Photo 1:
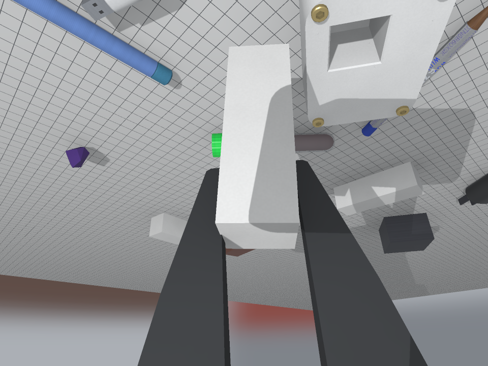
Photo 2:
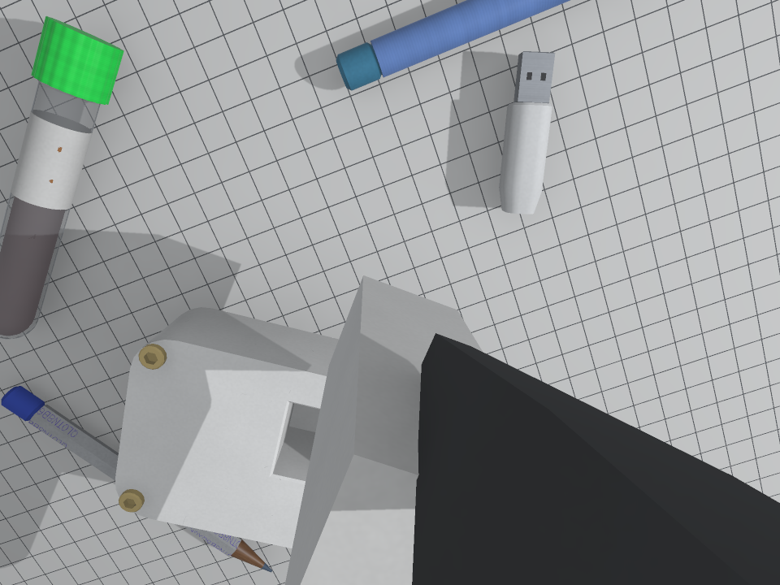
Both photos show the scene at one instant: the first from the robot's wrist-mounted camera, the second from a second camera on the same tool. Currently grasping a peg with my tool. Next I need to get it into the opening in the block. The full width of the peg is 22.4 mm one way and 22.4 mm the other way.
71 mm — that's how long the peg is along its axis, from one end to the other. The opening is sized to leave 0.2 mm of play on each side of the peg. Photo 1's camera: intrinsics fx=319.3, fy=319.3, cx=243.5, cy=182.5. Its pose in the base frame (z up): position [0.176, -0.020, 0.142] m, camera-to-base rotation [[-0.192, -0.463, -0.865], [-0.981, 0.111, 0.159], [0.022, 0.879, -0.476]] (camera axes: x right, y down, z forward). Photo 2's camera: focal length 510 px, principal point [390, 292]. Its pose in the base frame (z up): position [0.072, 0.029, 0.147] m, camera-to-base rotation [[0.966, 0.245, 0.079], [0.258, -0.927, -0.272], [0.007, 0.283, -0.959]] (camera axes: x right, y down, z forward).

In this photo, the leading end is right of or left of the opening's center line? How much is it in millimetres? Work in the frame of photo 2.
13.8 mm right

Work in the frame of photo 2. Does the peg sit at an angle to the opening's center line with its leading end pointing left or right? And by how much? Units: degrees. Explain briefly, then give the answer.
Leading end at [392, 337]
50 mm back along its center line: [409, 464]
If it were straight, that would be at [397, 478]
The difference has a component of 10.2 px right
At about 7.62 px/mm, that's 10.2 / 7.62 = 1.3 mm
Its rear end leans asin(1.3 / 50) = 1° that way, so its leading end points left
Final answer: 1° left

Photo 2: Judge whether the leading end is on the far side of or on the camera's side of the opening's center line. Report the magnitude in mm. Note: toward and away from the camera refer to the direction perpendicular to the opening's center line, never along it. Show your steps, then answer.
Photo 2: leading end at [392, 337], opening at [321, 449]
Photo 1: leading end at [259, 69], opening at [357, 46]
Let g be the gap along the axis, d the offset away from photo 2's camera, and s the offset to the right in photo 2
s ≈ 13.8 mm
In photo 2 it looks -26.3 mm out along the axis: 0.56 g + 0.82 d - 0.07 s = -26.3
In photo 1 it looks -36.7 mm across the axis (right is positive): 0.98 d + 0.18 s = -36.7
Solving: g = 13.3 mm, d = -40.0 mm
Final answer: 40.0 mm to the camera's side

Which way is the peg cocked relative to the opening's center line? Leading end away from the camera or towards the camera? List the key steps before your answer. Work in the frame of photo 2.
Leading end at [392, 337]
50 mm back along its center line: [409, 464]
If it were straight, that would be at [397, 478]
The difference has a component of 15.2 px towards the camera
At about 6.62 px/mm, that's 15.2 / 6.62 = 2.3 mm
Its rear end leans asin(2.3 / 50) = 3° that way, so its leading end points away from the camera
Final answer: Away

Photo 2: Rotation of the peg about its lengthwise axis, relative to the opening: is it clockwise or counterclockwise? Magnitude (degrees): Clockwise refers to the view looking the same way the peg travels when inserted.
6° clockwise

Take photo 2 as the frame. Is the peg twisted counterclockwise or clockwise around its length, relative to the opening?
Clockwise
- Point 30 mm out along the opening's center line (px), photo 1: [372, 99]
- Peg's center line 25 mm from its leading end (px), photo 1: [259, 116]
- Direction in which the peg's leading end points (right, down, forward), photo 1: [0.03, -0.87, 0.49]
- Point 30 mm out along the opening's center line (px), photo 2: [304, 530]
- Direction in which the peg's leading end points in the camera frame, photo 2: [-0.04, -0.24, 0.97]
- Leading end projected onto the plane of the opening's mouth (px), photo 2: [391, 318]
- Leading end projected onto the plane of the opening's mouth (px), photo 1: [258, 46]

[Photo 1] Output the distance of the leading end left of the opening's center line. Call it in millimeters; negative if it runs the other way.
40.0

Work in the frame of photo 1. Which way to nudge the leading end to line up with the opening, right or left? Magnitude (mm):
40.0 mm right

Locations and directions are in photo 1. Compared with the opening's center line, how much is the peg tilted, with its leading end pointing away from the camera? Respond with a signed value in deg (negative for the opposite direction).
2
